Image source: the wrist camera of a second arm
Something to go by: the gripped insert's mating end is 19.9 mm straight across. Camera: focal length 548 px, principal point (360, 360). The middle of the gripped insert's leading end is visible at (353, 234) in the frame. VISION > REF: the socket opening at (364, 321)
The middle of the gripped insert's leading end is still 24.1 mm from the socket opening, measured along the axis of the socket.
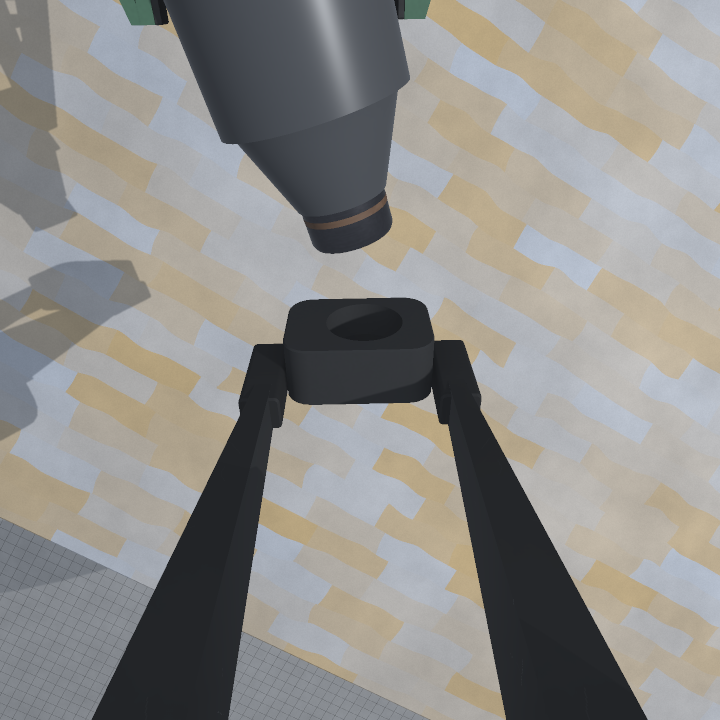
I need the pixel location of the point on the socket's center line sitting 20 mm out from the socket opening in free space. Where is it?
(363, 249)

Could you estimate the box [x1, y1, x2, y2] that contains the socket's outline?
[326, 304, 402, 340]

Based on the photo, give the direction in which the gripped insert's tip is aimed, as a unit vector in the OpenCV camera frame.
[0.27, 0.79, 0.55]

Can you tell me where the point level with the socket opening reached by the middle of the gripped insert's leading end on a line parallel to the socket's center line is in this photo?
(355, 323)

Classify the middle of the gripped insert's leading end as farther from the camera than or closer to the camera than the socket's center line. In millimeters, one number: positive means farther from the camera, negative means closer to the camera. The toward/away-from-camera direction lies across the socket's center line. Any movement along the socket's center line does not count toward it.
-0.8

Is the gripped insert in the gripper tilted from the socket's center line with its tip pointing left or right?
right

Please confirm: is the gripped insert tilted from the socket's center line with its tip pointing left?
no

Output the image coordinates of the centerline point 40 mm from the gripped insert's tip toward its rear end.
(296, 50)
